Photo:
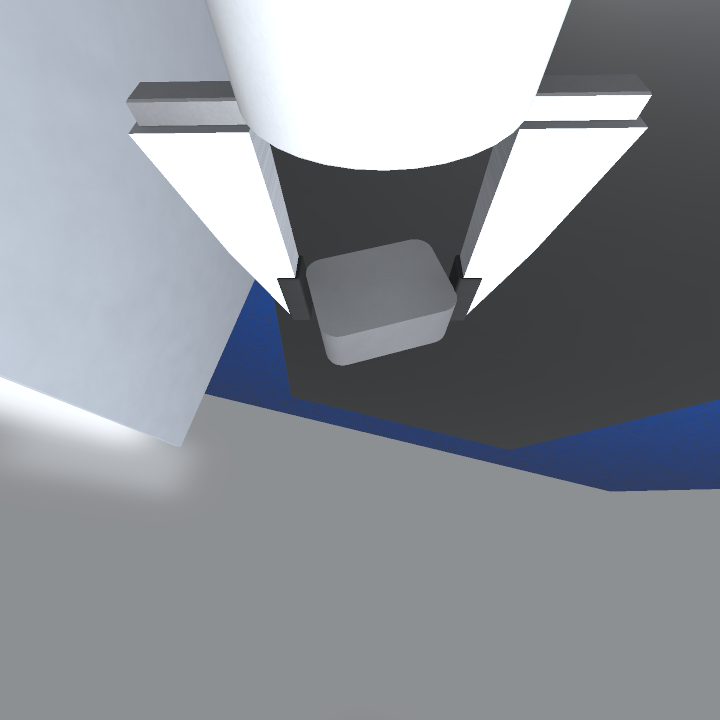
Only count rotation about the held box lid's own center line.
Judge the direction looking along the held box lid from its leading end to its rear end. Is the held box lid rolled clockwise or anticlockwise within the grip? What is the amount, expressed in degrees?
Clockwise, 16.8 degrees
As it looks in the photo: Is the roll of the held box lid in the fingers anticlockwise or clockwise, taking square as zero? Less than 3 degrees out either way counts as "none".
Anticlockwise
